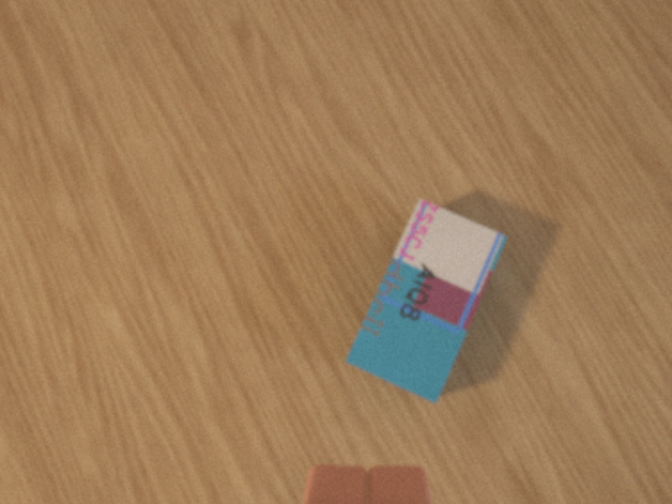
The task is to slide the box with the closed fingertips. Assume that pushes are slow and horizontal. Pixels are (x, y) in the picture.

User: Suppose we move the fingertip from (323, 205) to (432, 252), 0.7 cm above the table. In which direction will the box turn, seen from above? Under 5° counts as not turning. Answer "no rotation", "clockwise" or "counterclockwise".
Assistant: clockwise

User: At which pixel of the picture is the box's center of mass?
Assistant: (424, 302)

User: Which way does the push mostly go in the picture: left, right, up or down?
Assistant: right
